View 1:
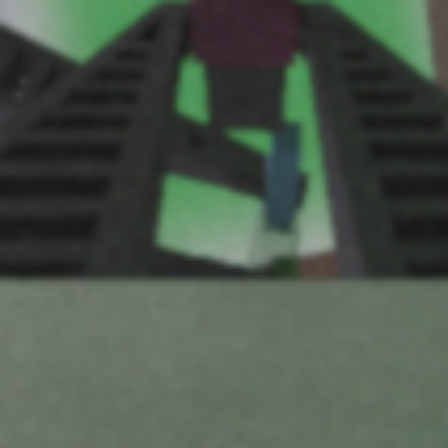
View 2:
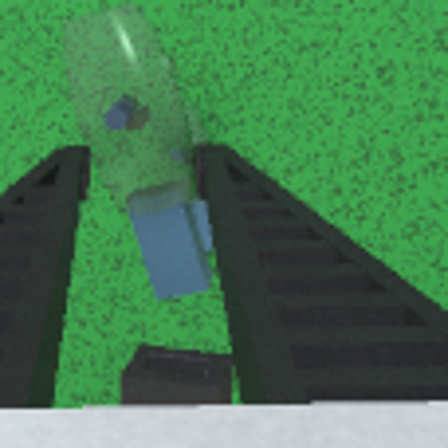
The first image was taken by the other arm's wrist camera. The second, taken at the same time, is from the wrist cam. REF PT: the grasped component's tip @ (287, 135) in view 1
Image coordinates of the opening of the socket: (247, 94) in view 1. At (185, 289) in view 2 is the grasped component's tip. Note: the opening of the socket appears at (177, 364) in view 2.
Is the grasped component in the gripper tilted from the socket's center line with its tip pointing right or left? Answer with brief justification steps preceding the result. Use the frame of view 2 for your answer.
Tip at (185, 289)
50 mm back along its center line: (103, 25)
If it were straight, that would be at (186, 12)
The difference has a component of 82.7 px left
At about 5.9 px/mm, that's 82.7 / 5.9 = 14.0 mm
Its tail end leans asin(14.0 / 50) = 16° that way, so its tip points right
So: right

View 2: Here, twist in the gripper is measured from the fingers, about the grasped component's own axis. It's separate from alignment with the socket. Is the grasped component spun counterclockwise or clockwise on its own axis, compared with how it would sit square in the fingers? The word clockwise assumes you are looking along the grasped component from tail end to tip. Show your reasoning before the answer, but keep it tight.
Across its tip, its midline runs from (160, 293) to (209, 284)
Square in the fingers, that would run from (160, 296) to (209, 282)
So it's rolled about 13° clockwise
So: clockwise

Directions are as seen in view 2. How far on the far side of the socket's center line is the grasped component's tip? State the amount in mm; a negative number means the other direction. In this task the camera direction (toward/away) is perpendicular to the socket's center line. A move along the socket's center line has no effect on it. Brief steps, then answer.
View 2: tip at (185, 289), socket at (177, 364)
View 1: tip at (287, 135), socket at (247, 94)
Let g be the gap along the axis, d the offset away from view 2's camera, and s the offset to the right in view 2
s ≈ 1.3 mm
In view 2 it looks 13.2 mm out along the axis: 0.9 g + 0.45 d = 13.2
In view 1 it looks 7.2 mm across the axis (right is positive): 0.97 d + 0.26 s = 7.2
Solving: g = 11.1 mm, d = 7.1 mm
So: 7.1

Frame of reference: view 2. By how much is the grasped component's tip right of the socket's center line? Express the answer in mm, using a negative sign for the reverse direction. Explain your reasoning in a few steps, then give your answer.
Tip at (185, 289), socket at (177, 364)
Gap along the axis ≈ 11.3 mm
Pushed straight in, it lands at (184, 346)
Its miss has a component of 7.1 px right
Scale that way ≈ 5.55 px/mm
Offset = 7.1 / 5.55 = 1.3 mm
So: 1.3

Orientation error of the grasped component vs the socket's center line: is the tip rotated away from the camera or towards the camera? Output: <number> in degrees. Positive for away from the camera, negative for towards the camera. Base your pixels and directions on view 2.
1

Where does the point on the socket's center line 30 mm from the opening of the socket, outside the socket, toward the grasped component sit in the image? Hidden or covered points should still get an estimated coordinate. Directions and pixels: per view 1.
(249, 191)

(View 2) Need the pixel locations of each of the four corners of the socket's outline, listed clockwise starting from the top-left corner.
(153, 353), (210, 359), (203, 375), (144, 368)

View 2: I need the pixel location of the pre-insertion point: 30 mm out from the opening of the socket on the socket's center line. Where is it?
(178, 201)

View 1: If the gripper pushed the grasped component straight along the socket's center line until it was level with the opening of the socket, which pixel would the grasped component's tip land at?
(288, 96)
